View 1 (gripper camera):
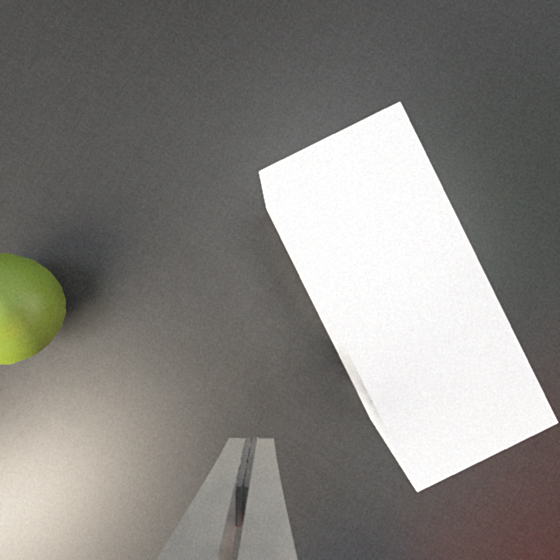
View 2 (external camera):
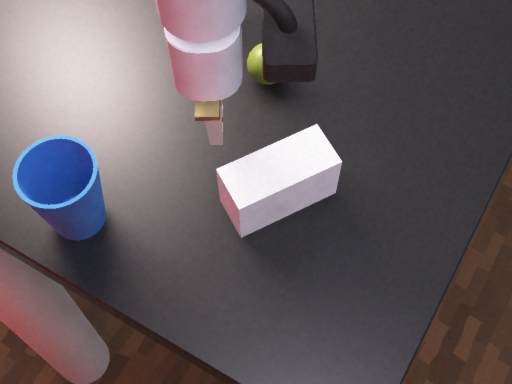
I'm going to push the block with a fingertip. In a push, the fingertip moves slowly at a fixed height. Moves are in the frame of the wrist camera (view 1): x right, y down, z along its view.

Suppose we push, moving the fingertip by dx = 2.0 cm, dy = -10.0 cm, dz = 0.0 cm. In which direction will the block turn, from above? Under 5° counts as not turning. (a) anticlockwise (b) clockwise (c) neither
b

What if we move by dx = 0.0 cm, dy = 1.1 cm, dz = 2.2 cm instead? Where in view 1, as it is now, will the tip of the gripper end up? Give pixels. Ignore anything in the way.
(255, 457)

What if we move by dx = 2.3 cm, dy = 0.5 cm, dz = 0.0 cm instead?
(316, 467)

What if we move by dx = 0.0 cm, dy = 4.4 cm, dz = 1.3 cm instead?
(254, 552)
